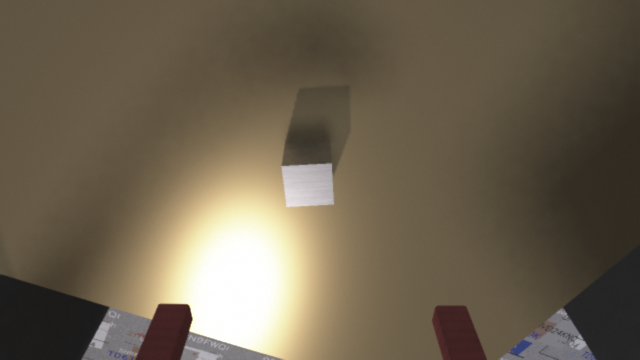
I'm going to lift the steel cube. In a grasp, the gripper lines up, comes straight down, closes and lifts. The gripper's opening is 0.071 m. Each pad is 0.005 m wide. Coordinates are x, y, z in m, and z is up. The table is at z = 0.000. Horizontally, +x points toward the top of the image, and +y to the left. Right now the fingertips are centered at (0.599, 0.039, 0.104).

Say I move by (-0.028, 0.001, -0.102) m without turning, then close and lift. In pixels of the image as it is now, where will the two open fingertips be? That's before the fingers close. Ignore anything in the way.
(247, 194) and (378, 196)

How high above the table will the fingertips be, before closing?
0.003 m

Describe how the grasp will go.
The fingers miss it, and close on air.

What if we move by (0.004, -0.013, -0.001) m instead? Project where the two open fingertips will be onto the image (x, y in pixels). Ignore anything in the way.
(234, 300) and (476, 302)

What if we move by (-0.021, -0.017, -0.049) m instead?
(270, 252) and (437, 253)

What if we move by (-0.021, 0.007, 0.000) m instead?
(181, 355) and (401, 356)

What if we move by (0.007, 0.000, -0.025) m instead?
(208, 237) and (418, 239)
